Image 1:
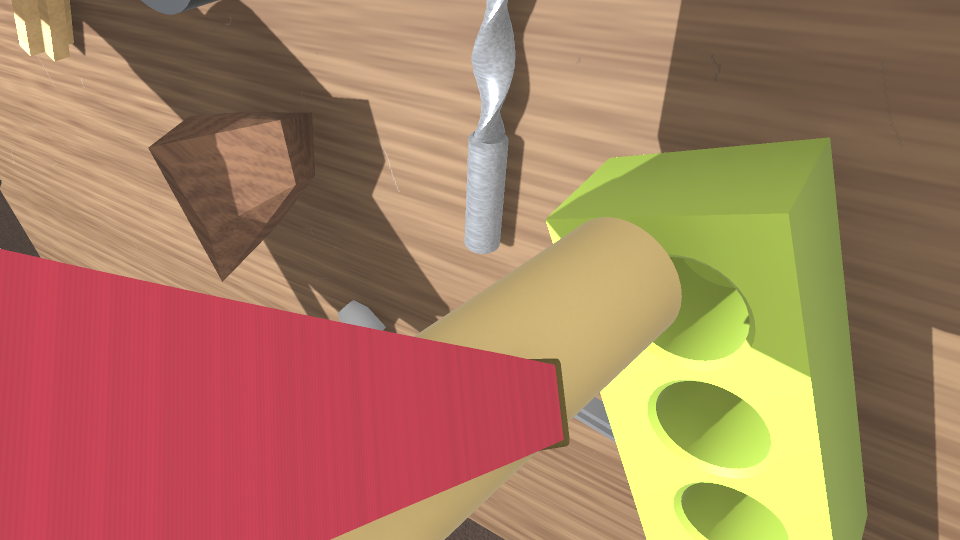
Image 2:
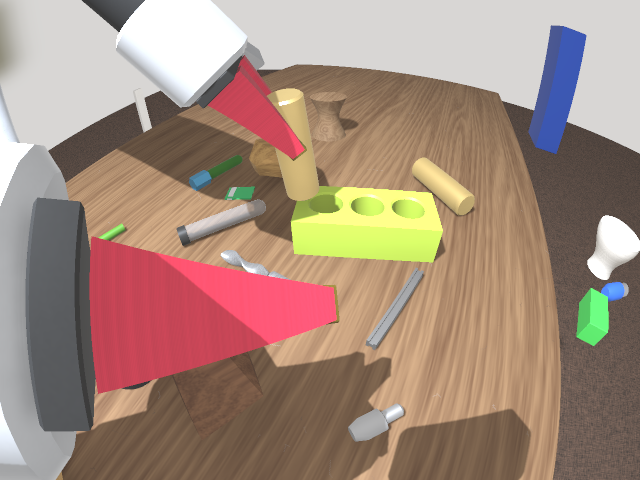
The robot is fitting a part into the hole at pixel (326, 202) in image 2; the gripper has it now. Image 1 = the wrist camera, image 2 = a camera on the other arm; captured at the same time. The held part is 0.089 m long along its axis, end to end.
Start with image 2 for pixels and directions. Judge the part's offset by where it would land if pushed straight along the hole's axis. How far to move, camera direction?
1.0 mm away from the camera.
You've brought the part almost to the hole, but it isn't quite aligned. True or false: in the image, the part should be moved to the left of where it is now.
False
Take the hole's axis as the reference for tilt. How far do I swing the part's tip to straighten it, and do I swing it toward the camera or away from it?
6.7°, toward the camera
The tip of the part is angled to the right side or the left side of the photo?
It is angled to the right side.
